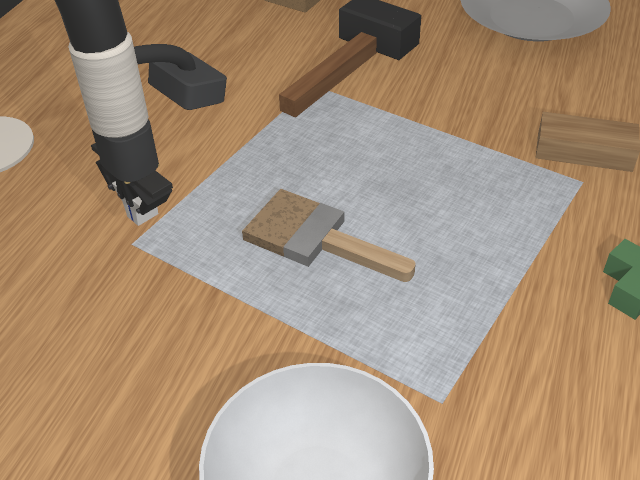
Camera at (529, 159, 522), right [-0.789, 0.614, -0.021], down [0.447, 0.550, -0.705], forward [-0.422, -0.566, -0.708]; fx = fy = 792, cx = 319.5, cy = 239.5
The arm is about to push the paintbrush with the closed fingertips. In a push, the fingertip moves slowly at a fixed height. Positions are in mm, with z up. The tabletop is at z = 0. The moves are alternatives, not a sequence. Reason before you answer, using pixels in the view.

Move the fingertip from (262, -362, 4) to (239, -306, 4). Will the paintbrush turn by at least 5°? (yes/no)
Center of mass: (316, 234)
Path: (219, 198) to (271, 218)
The line of the push goes through the center of mass.
That leaves almost no lever to turn it.
Answer: no

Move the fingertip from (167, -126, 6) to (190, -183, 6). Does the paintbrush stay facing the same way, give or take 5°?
Center of mass: (316, 234)
Path: (460, 293) to (396, 267)
Looking along the push, its line passes 1 mm left of the center of mass.
That leaves almost no lever to turn it.
Answer: Yes

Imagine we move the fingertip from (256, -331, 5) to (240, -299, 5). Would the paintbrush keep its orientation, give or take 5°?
Center of mass: (316, 234)
Path: (242, 212) to (274, 222)
Looking along the push, its line passes 1 mm right of the center of mass.
That leaves almost no lever to turn it.
Answer: Yes
